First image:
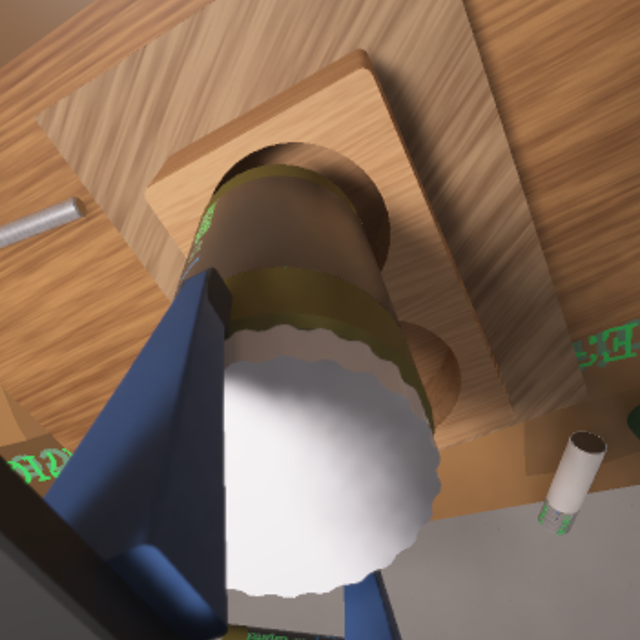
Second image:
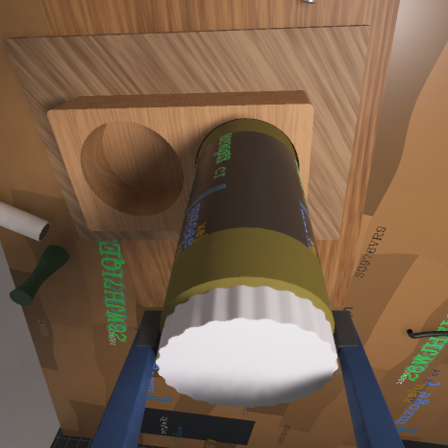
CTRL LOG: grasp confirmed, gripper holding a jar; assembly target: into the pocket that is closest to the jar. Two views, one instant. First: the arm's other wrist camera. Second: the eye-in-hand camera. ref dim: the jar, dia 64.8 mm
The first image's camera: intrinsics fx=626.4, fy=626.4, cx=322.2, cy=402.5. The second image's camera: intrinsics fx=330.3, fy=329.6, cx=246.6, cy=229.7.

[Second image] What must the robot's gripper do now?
Tilt the jar's rear end 3° to the left and 6° nearer to the camera, pivoting on its leading end. Shift the jar 6.7 mm further from the camera. Then guide it straight in.
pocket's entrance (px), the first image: (297, 238)
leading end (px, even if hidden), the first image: (281, 250)
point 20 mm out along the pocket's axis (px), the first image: (295, 260)
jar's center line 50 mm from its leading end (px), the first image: (282, 303)
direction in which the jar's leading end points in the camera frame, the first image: [-0.06, -0.54, 0.84]
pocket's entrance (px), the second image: (246, 171)
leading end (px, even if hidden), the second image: (247, 165)
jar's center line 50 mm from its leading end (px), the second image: (247, 210)
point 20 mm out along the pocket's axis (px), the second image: (245, 183)
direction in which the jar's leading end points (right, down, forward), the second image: [0.00, -0.65, 0.76]
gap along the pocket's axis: 5.3 mm
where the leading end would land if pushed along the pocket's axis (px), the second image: (247, 161)
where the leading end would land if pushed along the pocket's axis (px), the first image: (282, 244)
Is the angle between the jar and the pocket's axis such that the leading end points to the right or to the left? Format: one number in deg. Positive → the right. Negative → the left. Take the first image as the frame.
-4
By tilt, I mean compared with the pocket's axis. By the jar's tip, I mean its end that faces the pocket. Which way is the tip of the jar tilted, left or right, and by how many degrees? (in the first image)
Left, 4 degrees
